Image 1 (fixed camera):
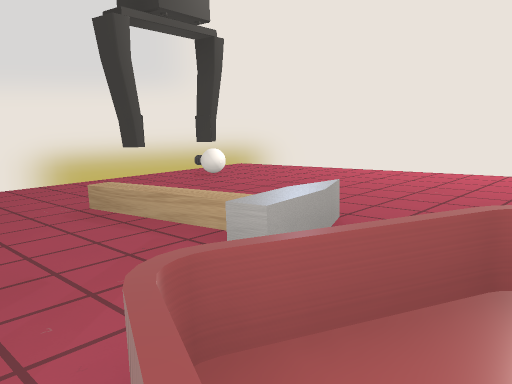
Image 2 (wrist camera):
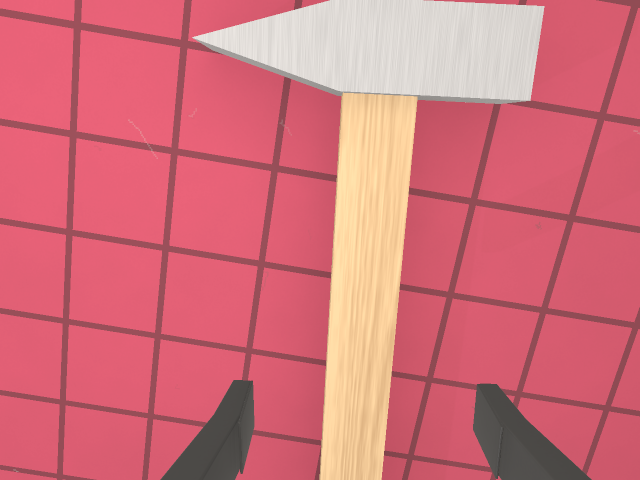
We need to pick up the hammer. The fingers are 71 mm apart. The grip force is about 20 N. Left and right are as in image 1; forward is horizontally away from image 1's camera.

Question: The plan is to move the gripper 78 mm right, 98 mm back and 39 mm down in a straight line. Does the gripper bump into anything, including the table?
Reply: Yes.
